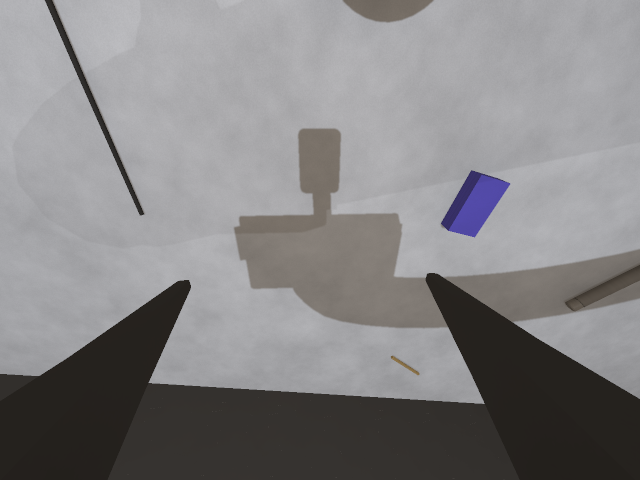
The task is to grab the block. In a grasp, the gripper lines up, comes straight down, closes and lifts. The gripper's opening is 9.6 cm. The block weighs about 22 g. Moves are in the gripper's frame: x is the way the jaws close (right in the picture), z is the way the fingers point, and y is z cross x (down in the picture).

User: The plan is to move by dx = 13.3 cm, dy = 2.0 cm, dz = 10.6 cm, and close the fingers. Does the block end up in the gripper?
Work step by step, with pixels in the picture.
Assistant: Open fingertips: (411, 213) and (523, 211)
Their height above the table: 2.9 cm
Way in: clear.
Between the pads: nothing. They close 1.4 cm short of it.
Answer: No

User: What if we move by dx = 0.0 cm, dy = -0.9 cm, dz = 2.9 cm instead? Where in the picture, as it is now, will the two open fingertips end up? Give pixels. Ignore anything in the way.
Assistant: (210, 228) and (406, 224)

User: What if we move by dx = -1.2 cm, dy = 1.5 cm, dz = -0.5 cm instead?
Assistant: (163, 321) and (395, 312)

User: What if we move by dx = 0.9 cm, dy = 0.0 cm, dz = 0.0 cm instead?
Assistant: (213, 282) and (447, 275)

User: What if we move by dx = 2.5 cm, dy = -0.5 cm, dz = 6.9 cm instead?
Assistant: (271, 204) and (420, 202)

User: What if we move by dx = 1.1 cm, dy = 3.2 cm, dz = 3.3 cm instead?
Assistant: (247, 288) and (410, 283)

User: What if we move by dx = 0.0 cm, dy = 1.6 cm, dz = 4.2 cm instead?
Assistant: (226, 257) and (390, 253)

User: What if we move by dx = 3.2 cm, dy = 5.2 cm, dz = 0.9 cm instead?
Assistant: (281, 345) and (455, 338)

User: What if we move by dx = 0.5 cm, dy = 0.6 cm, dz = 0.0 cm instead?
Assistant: (207, 293) and (435, 286)
